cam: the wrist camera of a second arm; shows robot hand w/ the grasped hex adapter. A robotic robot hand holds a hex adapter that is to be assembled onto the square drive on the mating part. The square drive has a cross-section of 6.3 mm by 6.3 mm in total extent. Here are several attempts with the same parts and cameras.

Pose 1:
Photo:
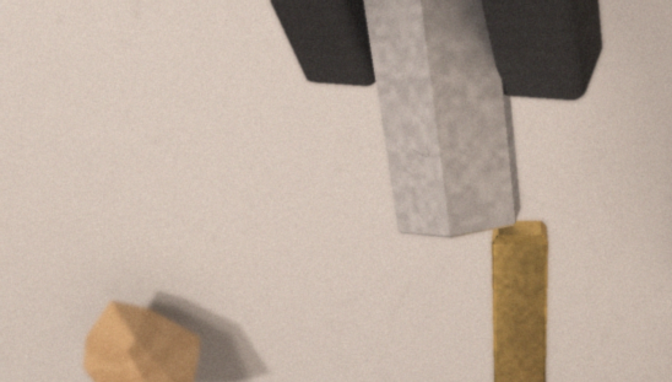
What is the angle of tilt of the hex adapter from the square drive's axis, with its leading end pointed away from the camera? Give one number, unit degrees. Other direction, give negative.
-7

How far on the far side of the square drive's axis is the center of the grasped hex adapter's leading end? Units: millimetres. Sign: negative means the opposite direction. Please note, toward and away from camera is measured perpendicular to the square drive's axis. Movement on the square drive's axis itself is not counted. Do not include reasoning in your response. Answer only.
-1

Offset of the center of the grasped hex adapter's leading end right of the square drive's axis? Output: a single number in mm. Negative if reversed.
-7

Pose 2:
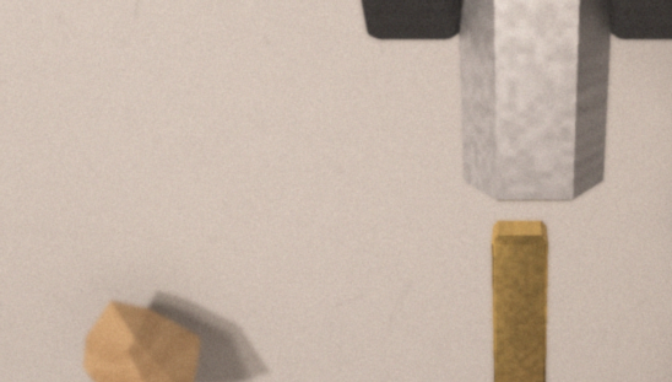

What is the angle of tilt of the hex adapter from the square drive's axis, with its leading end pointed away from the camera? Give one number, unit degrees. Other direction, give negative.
0

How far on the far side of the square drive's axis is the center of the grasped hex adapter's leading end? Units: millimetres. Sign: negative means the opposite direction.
-4

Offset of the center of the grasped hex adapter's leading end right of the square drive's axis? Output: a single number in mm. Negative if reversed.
1

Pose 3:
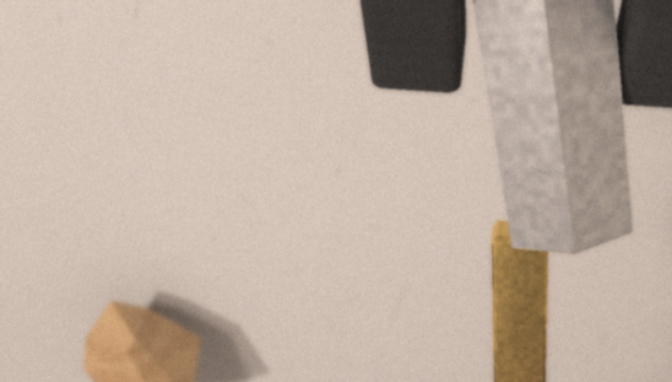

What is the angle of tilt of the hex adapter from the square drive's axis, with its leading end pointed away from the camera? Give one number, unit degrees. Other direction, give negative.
1

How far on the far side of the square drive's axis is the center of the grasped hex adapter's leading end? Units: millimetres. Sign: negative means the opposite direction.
-3

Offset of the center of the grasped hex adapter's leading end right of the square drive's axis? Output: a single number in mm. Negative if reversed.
6

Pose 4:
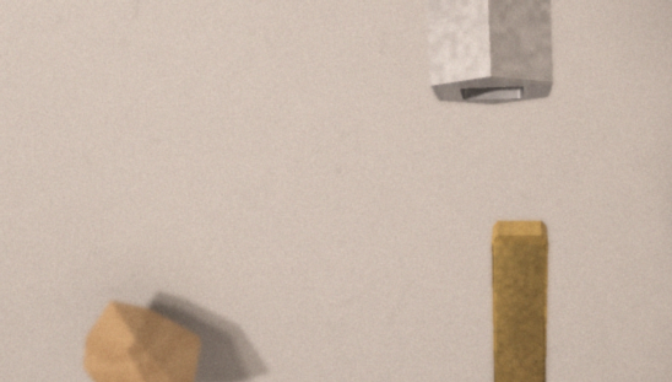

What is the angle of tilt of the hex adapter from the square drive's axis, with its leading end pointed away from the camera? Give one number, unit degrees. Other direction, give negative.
-21

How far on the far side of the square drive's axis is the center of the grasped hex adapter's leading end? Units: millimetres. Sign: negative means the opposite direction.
2

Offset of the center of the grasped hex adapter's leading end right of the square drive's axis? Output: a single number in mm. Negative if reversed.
-3

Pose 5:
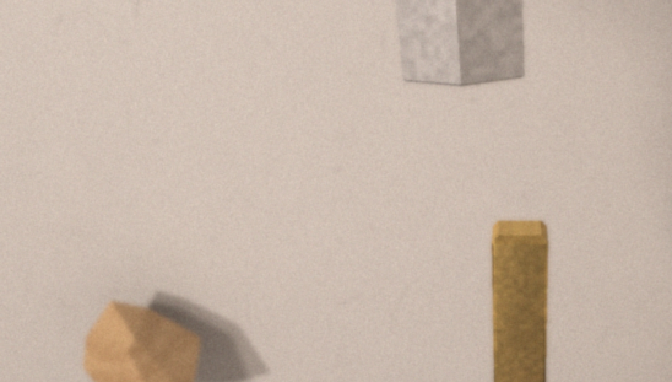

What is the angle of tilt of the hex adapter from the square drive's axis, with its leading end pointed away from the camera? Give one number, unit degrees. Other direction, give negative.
1

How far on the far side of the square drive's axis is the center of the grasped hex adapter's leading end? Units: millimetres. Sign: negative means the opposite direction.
4

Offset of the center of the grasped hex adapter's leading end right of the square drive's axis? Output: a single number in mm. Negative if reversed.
-6

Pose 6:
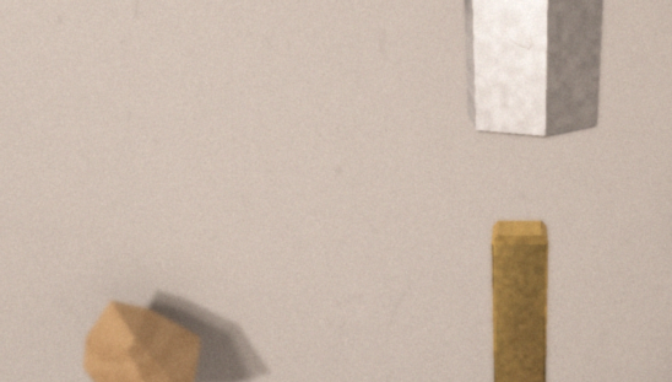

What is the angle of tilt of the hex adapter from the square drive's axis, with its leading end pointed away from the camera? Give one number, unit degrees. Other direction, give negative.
0

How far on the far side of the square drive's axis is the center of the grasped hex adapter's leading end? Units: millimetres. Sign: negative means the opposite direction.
0

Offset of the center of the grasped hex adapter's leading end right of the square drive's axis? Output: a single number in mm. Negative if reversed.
1

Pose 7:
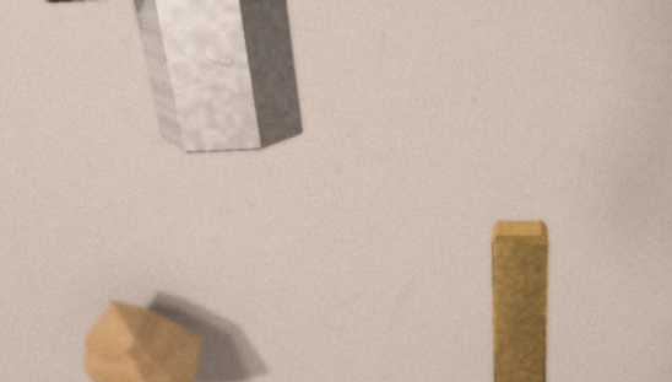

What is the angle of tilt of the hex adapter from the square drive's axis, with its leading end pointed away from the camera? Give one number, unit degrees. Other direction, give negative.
0

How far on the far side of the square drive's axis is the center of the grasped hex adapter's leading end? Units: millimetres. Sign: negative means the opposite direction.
7

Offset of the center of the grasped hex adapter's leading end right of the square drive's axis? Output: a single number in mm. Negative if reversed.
-30

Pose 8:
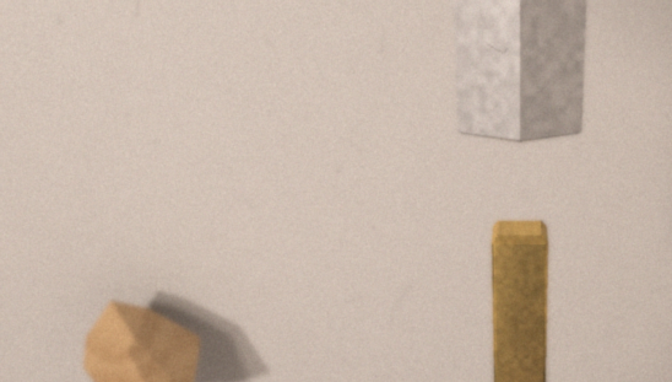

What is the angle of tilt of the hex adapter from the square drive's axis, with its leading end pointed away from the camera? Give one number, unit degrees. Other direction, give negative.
0

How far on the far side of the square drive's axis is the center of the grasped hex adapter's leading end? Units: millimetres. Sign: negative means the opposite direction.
0

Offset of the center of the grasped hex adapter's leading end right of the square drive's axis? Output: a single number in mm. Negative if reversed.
0
